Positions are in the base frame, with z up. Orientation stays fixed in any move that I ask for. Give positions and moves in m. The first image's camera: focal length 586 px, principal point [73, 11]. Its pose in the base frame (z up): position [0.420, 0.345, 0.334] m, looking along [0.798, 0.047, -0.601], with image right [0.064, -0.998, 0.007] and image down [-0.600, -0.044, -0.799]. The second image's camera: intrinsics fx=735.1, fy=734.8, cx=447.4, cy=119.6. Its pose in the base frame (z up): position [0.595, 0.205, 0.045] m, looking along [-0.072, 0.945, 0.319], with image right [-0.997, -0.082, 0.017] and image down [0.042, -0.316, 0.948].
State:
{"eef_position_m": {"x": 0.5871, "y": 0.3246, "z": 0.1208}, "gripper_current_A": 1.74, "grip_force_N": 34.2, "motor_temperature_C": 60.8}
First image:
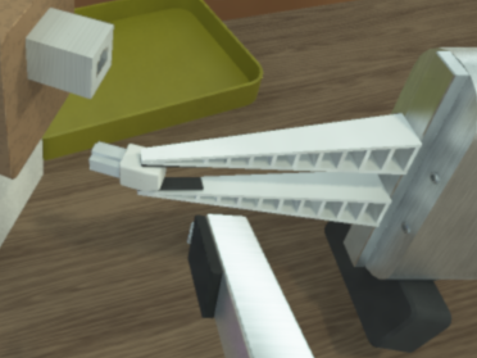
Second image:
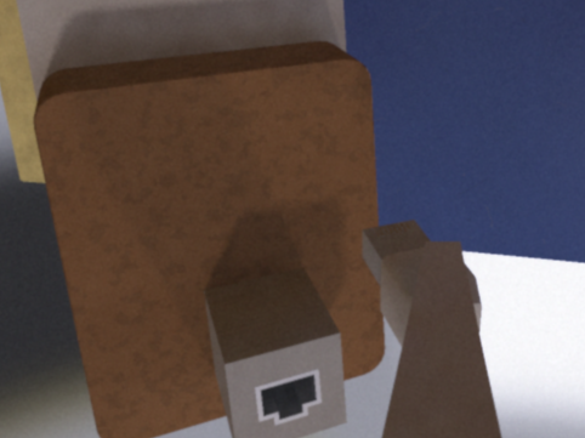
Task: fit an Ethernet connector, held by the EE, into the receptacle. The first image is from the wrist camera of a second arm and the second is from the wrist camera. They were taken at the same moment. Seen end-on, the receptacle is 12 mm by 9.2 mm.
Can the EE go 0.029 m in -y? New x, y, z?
{"x": 0.5871, "y": 0.2956, "z": 0.1208}
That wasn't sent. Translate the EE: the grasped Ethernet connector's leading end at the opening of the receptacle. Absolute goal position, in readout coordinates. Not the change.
{"x": 0.6107, "y": 0.3228, "z": 0.1578}
